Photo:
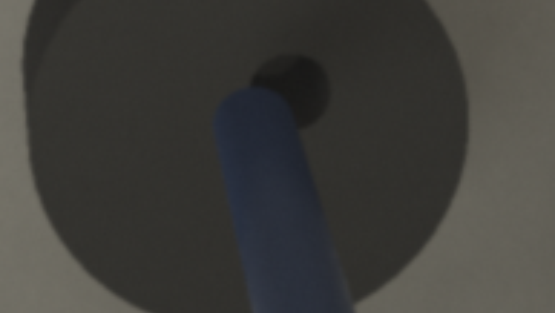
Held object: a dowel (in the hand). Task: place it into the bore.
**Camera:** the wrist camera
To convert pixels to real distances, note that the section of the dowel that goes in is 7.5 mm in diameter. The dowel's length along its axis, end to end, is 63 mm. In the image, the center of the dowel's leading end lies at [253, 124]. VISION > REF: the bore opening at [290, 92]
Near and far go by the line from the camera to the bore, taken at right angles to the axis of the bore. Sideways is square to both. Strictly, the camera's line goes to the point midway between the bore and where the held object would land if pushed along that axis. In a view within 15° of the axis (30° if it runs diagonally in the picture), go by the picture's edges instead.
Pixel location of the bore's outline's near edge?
[275, 56]

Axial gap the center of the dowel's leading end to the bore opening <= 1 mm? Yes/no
no

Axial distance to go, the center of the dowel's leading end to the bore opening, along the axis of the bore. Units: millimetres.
6.7 mm

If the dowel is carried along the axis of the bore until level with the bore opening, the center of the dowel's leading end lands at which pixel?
[242, 94]

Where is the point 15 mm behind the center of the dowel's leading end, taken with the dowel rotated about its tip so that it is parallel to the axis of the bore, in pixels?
[282, 200]

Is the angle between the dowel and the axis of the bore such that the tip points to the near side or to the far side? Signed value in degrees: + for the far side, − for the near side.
-1

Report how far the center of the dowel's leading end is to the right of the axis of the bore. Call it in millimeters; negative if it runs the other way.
-4.3
